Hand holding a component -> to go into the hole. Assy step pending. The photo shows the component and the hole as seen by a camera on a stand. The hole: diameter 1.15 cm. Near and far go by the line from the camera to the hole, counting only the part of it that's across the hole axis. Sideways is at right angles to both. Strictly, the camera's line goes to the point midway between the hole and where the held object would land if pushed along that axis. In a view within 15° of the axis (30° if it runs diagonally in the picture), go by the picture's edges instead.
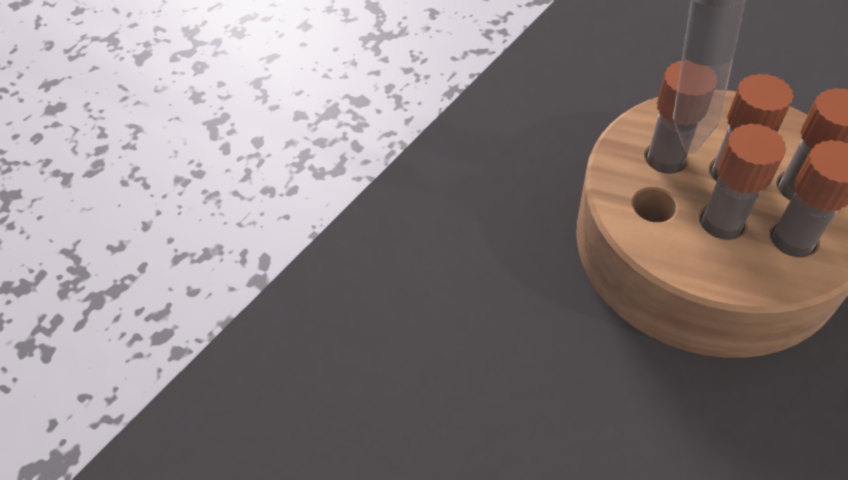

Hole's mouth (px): (654, 204)
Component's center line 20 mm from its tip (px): (703, 79)
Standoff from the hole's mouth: 26.6 mm
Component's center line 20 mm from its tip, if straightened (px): (711, 89)
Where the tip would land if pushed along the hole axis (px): (667, 217)

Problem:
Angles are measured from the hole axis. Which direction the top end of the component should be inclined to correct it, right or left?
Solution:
It should be inclined to the right.

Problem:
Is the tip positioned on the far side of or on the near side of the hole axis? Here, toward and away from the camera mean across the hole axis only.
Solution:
Near side

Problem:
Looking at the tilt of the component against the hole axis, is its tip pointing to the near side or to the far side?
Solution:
Near side
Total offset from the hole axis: 5.2 mm
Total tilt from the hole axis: 11°
